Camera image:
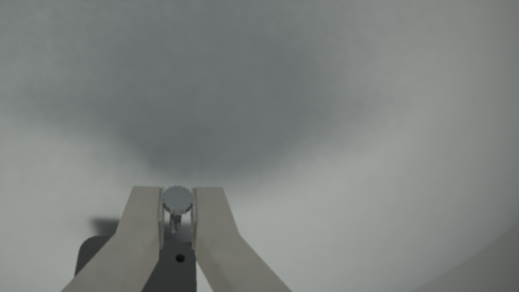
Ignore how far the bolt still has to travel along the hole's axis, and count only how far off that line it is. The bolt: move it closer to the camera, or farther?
Farther
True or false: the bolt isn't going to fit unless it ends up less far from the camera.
False
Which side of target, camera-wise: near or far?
Near.
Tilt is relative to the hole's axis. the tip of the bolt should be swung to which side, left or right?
right
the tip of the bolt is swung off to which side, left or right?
left
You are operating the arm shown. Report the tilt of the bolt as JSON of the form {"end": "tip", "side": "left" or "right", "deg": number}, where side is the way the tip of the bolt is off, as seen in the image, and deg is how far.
{"end": "tip", "side": "left", "deg": 2}
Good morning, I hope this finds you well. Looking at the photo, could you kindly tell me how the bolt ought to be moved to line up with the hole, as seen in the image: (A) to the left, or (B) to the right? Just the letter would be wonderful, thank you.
B
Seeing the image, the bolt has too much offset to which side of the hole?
The left
